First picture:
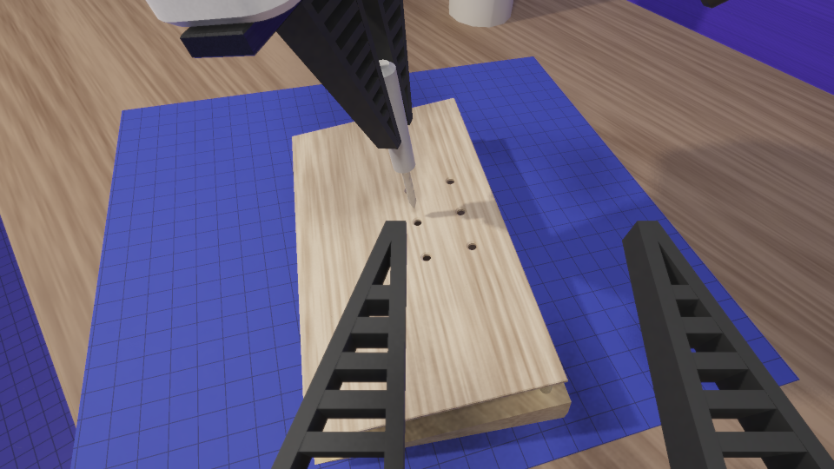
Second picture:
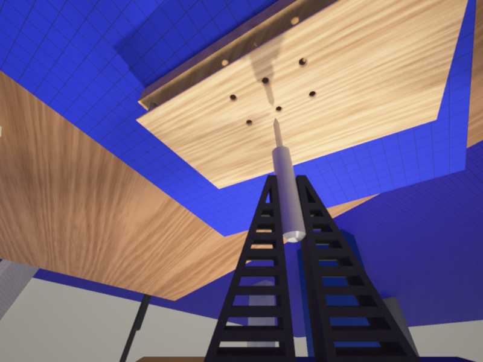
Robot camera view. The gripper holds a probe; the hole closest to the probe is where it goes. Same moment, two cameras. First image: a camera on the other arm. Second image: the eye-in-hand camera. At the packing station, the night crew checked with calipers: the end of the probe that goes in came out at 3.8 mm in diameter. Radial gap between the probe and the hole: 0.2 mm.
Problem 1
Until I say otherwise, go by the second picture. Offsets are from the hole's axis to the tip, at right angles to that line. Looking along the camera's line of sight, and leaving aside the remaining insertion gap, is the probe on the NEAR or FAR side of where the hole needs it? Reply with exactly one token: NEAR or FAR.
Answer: FAR
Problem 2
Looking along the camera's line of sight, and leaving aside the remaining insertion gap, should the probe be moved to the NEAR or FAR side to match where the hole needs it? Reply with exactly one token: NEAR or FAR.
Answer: NEAR
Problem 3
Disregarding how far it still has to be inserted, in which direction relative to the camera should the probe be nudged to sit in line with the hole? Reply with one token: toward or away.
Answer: toward
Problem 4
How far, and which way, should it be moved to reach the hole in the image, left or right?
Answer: 3.1 mm right
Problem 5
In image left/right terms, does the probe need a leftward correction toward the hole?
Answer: No
